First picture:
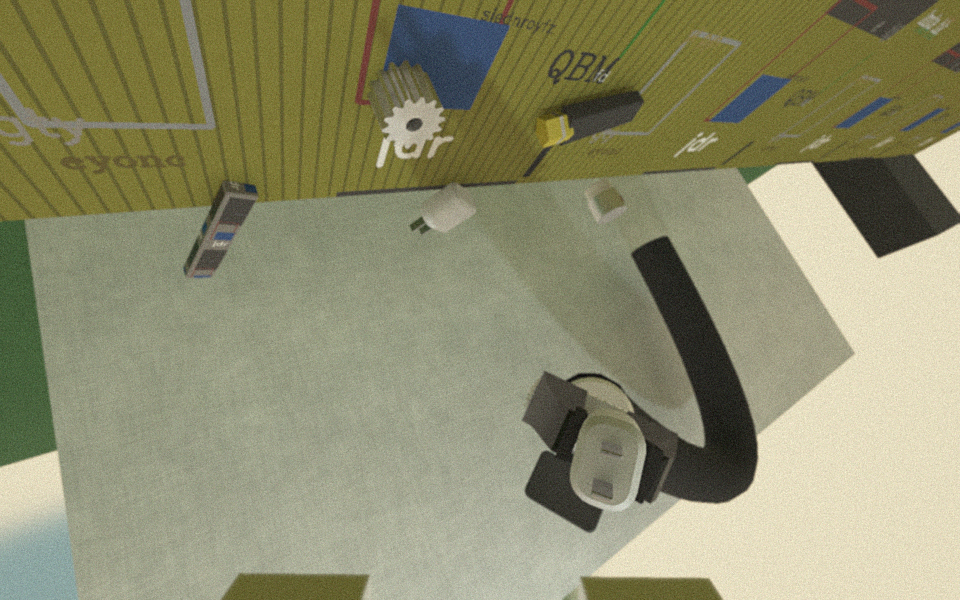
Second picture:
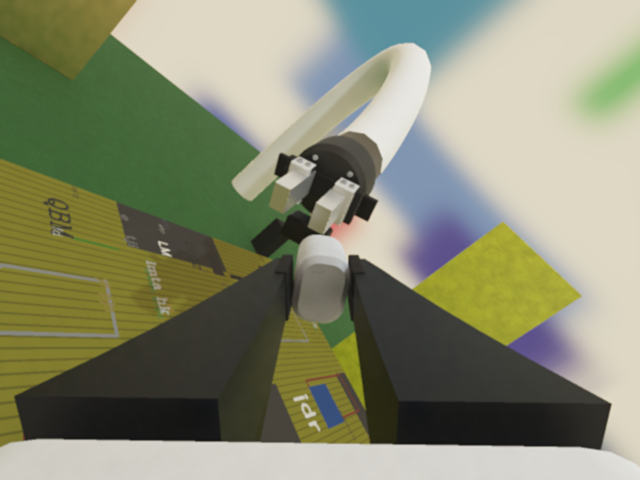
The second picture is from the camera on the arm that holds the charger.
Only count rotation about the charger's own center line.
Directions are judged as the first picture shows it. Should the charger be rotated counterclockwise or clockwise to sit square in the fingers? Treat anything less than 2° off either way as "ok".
clockwise
